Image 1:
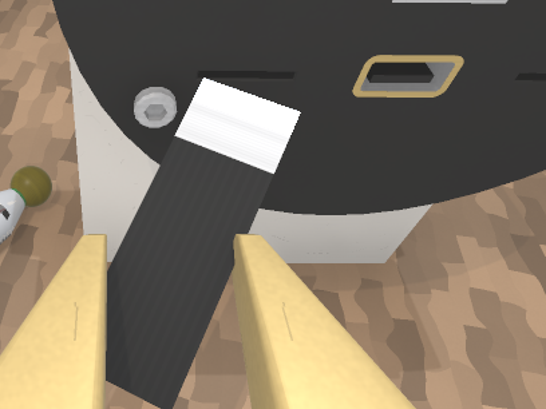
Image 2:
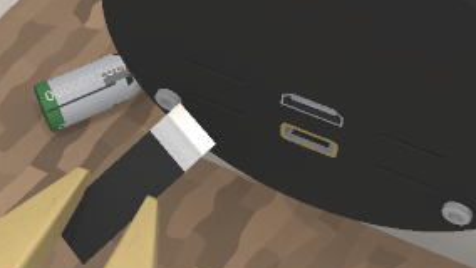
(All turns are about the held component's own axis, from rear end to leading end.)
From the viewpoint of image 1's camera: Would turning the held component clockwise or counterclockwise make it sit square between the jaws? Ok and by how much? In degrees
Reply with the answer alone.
clockwise, 5°
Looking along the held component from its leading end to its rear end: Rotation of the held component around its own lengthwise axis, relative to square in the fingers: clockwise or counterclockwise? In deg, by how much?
clockwise, 5°
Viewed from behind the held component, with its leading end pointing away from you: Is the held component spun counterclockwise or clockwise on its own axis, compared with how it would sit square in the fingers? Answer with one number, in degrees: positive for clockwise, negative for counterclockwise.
-5
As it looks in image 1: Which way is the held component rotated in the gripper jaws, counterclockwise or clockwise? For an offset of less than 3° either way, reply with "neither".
counterclockwise
